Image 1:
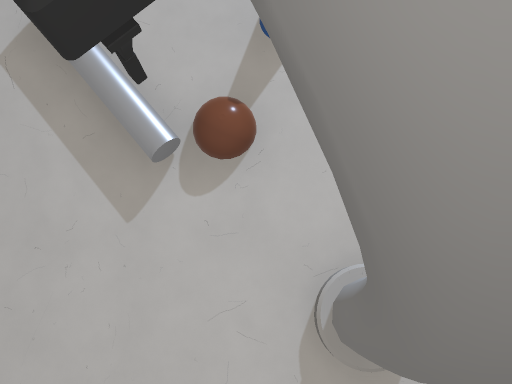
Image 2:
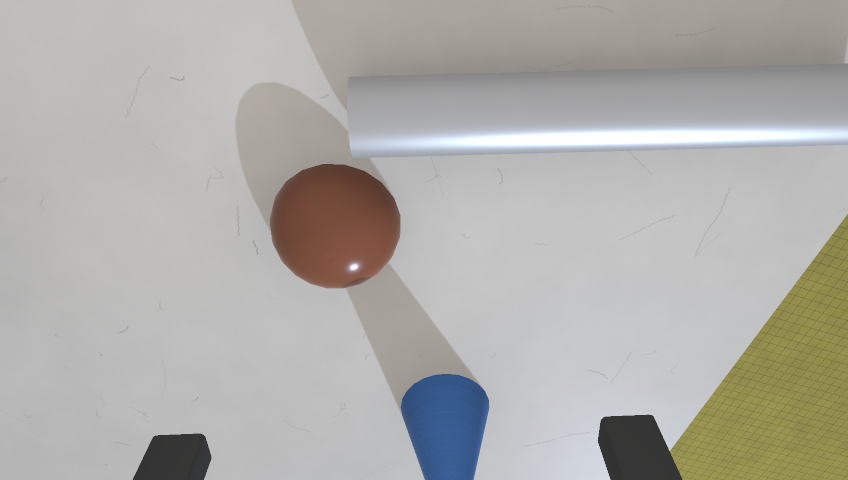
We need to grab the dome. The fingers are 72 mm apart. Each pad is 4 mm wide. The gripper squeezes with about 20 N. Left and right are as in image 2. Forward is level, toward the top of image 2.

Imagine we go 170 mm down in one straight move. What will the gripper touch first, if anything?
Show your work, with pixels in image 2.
Path of the gripper's tip: [403, 437] to [408, 128]
Height above the table: 182 mm to 12 mm
After 149 mm, a finger hits the solid steel rod at [521, 133].
Answer: The solid steel rod
